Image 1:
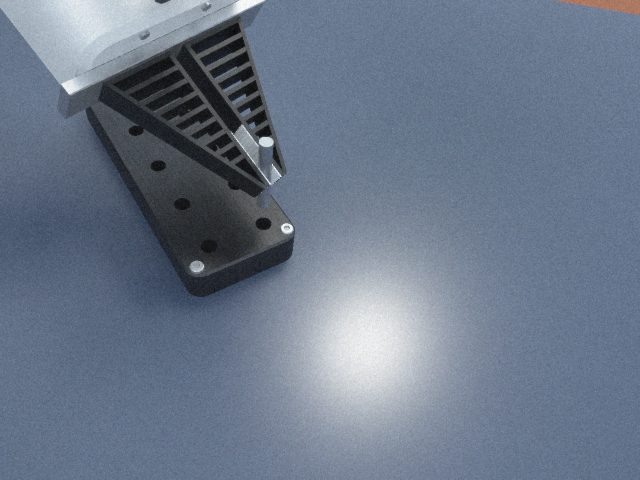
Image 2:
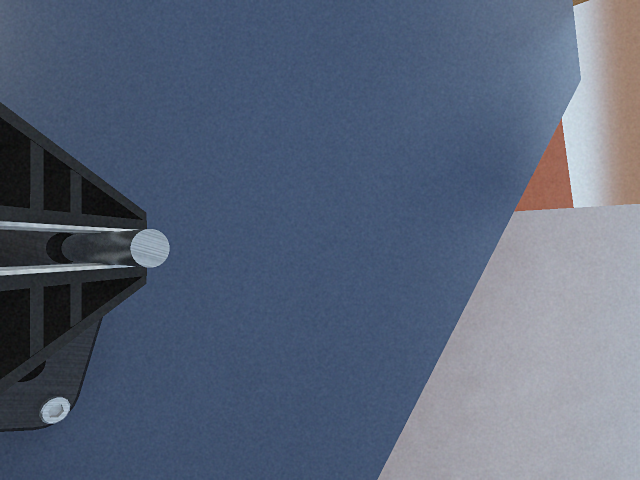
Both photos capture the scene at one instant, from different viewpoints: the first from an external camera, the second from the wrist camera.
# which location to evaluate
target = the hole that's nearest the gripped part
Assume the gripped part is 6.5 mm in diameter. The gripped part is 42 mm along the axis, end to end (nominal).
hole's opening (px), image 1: (263, 223)
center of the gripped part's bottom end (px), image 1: (263, 203)
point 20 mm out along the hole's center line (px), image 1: (264, 197)
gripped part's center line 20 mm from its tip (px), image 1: (264, 175)
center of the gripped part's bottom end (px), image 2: (77, 248)
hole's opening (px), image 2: (64, 248)
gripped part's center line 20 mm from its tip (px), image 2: (106, 248)
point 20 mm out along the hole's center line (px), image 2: (88, 248)
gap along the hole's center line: 15 mm
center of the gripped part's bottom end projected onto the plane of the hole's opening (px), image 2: (60, 248)
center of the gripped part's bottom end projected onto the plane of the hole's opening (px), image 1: (262, 222)

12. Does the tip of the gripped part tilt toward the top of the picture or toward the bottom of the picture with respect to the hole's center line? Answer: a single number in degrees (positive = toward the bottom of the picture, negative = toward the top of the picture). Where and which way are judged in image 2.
0

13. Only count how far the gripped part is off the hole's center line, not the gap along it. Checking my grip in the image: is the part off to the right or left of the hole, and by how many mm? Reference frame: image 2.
Left, 1 mm

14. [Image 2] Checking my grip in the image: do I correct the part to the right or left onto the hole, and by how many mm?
Right, 1 mm

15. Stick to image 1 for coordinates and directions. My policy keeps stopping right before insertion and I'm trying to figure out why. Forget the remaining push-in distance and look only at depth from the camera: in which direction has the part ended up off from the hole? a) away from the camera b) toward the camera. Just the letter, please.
a

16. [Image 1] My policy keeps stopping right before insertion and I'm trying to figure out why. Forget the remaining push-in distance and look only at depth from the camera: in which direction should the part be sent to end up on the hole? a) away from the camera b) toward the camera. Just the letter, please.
b
